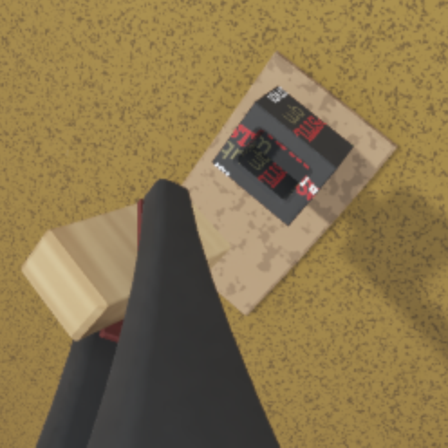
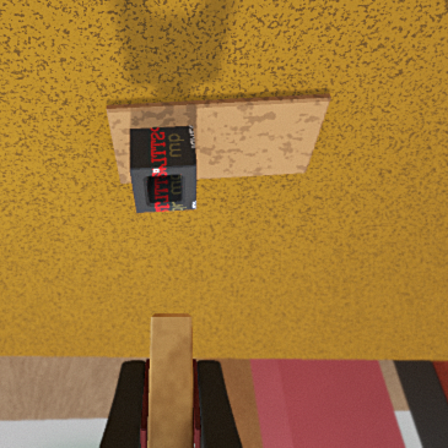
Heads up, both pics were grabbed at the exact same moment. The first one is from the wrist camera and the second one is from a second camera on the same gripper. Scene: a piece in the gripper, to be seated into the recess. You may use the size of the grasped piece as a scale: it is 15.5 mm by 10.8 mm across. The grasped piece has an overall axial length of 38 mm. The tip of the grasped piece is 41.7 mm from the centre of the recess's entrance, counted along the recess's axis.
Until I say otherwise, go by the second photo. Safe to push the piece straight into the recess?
No. Swing the piece's tail end 3° right and 11° toward the camera, pivoting on its tip. Move the piece 0.9 mm toward the camera. Then guide it straight in.
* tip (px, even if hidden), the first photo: (192, 233)
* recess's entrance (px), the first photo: (271, 166)
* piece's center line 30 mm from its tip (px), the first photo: (90, 275)
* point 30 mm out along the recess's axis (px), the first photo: (221, 213)
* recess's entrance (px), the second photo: (164, 191)
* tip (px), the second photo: (171, 317)
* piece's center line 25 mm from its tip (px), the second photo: (170, 422)
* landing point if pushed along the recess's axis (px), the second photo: (165, 192)
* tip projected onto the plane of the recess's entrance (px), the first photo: (268, 163)
